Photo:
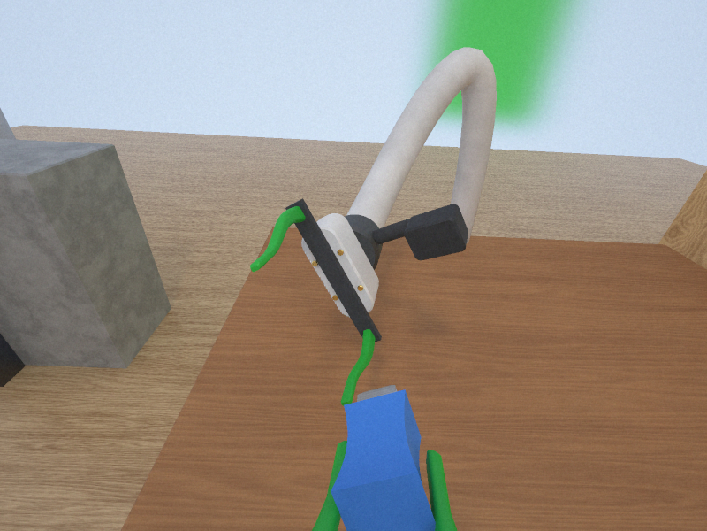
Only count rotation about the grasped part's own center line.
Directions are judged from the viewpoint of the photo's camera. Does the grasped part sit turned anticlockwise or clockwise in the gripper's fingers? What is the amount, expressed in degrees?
anticlockwise, 20°

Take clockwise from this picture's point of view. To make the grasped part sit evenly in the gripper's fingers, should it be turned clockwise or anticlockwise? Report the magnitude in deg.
clockwise, 20°

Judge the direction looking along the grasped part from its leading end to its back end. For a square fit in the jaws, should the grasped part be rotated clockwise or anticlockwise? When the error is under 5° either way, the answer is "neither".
anticlockwise

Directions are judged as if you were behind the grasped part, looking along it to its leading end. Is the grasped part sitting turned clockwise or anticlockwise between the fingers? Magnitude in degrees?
anticlockwise, 20°
